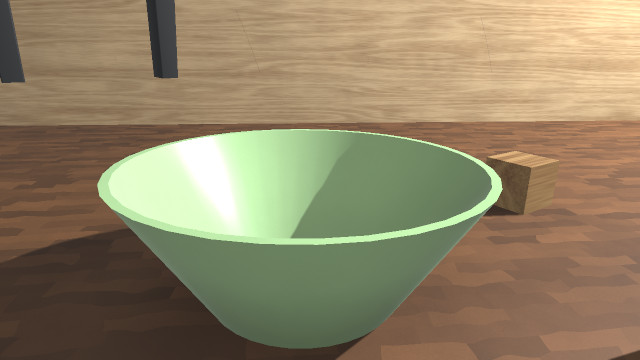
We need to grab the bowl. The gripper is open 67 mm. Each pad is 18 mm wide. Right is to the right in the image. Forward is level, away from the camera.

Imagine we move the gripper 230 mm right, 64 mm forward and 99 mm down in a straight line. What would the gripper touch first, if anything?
The bowl
